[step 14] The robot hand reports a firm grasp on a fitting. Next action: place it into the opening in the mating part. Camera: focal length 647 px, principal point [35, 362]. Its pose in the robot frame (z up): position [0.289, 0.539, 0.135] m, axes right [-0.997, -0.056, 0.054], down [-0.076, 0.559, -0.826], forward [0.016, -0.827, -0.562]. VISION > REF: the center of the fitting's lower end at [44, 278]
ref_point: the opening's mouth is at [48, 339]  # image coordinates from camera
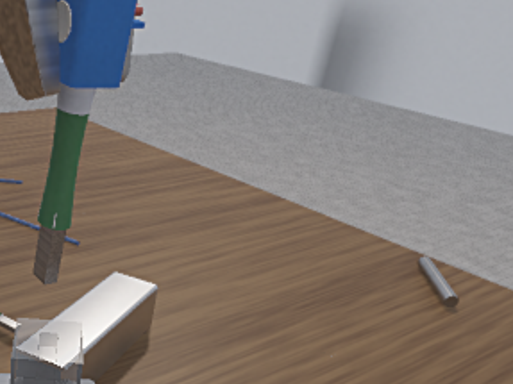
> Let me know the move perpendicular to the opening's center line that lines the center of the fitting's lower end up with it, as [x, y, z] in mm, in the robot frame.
[-1.4, 6.9, 0.0]

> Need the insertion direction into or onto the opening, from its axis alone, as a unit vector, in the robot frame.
[0.00, 0.00, -1.00]

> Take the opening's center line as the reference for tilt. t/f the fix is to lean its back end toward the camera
false

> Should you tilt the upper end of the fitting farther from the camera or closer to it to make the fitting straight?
farther

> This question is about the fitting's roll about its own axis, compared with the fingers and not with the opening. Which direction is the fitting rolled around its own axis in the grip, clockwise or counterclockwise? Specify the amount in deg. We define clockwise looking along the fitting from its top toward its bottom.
Can't tell exactly from this view: probably between 21° clockwise and 13° counterclockwise. I'd look again from closer, or from another side.

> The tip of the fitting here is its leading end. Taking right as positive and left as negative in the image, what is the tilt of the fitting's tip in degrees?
-5°

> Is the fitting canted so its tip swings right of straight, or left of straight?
Left

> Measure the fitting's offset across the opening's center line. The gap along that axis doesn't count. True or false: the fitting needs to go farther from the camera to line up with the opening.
False

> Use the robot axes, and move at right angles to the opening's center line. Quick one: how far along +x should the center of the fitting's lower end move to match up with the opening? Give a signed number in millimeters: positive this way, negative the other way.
-1.4

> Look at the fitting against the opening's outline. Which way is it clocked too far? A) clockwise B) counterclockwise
B

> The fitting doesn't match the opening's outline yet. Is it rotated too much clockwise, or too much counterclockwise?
It's rotated too much counterclockwise.

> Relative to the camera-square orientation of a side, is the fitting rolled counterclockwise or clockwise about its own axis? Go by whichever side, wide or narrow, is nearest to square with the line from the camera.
Counterclockwise

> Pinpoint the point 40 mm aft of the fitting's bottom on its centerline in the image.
[90, 8]

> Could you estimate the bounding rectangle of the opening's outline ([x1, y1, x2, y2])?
[38, 331, 58, 347]

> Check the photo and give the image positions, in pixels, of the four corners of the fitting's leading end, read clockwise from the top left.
[32, 273], [45, 271], [56, 282], [44, 285]

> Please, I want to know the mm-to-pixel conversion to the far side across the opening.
3.3

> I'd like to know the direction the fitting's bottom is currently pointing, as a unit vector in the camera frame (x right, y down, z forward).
[-0.14, 0.79, 0.59]

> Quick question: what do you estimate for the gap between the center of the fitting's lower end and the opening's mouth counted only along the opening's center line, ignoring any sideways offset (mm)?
7.5 mm

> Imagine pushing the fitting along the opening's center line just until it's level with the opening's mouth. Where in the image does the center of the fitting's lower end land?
[42, 317]
